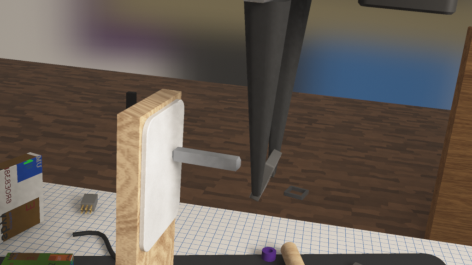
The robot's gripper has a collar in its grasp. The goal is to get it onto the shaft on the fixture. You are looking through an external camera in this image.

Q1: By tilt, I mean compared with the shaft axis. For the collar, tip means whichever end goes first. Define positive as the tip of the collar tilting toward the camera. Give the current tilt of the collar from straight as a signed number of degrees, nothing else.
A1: 6

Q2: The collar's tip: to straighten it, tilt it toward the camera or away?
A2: Away, by 6°.

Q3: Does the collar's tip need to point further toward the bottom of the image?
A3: Yes

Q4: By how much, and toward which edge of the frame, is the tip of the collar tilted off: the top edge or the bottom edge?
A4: 17° toward the top edge

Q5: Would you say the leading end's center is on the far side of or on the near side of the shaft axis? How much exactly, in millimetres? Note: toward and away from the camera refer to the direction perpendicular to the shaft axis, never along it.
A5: Unclear from this view: somewhere between 5 mm to the near side and 10 mm to the far side. I'd look again from closer, or from another side.

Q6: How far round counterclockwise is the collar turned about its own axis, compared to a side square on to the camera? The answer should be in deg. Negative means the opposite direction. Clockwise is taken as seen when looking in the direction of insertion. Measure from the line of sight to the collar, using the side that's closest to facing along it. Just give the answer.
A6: 25
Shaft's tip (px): (240, 164)
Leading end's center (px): (261, 172)
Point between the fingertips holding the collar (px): (264, 184)
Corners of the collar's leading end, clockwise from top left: (274, 148), (258, 181), (248, 198), (265, 162)
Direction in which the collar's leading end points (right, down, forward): [-0.89, -0.44, 0.12]
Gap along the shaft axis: 15 mm
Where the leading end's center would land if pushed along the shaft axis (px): (239, 168)
